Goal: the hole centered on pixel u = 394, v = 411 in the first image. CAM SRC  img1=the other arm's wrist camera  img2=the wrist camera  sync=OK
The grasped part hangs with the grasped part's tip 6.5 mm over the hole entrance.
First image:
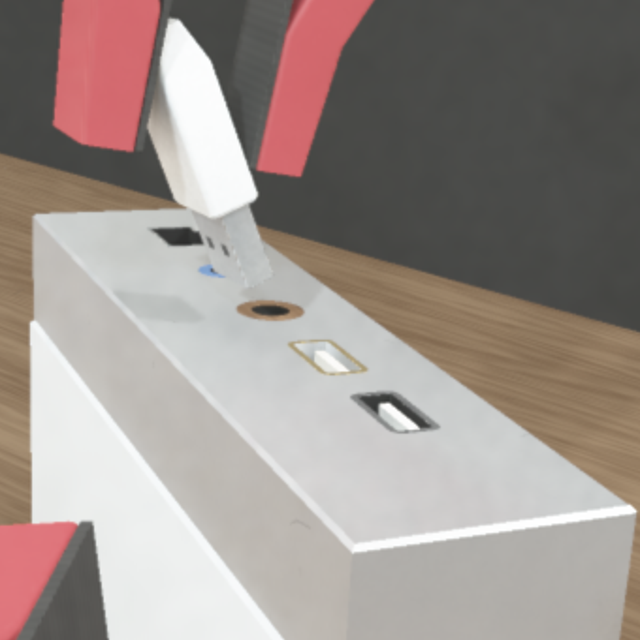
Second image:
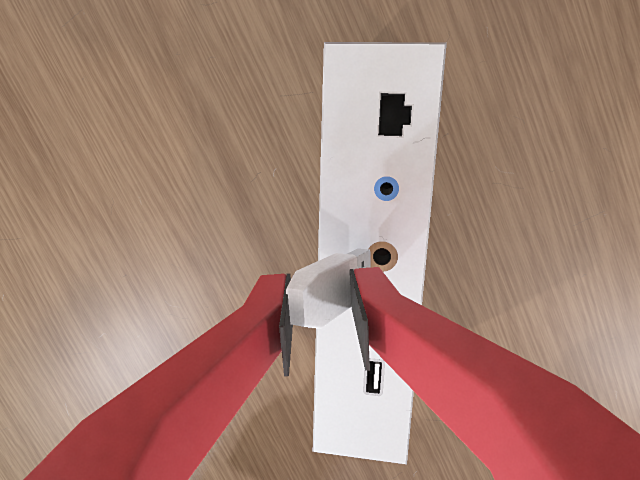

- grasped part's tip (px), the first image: [243, 274]
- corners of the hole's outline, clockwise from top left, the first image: [356, 396], [391, 393], [433, 427], [397, 431]
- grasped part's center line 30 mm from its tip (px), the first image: [173, 82]
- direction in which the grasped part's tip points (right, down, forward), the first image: [0.27, 0.85, 0.46]
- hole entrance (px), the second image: [373, 377]
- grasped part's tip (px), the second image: [364, 267]
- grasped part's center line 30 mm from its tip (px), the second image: [313, 296]
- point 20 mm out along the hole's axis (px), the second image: [371, 413]
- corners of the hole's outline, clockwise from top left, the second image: [367, 360], [382, 362], [379, 393], [365, 392]
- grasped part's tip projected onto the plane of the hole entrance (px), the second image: [365, 261]
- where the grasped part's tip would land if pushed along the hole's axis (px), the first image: [242, 316]
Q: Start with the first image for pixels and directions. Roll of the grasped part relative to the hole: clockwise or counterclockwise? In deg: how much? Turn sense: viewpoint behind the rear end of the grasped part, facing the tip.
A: counterclockwise, 5°
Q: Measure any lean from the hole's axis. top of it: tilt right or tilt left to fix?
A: right
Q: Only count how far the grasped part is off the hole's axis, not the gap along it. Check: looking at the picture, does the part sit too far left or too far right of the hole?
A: Too far left
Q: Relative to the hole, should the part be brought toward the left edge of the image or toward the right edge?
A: It should be brought toward the right edge.
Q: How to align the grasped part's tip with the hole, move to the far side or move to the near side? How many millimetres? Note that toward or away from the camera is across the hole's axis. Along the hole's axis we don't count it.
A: near side, 36.4 mm
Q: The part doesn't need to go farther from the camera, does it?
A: No, it doesn't.
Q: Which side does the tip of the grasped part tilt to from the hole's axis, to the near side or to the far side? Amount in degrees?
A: far side, 8°
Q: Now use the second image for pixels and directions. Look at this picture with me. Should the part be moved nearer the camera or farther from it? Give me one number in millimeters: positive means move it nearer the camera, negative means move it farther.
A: -41.6 mm
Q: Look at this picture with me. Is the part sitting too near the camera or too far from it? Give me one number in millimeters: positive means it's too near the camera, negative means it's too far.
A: +41.6 mm
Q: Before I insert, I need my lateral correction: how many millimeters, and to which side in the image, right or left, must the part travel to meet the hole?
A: 7.0 mm, right
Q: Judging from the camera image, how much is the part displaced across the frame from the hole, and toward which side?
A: 7.0 mm toward the left
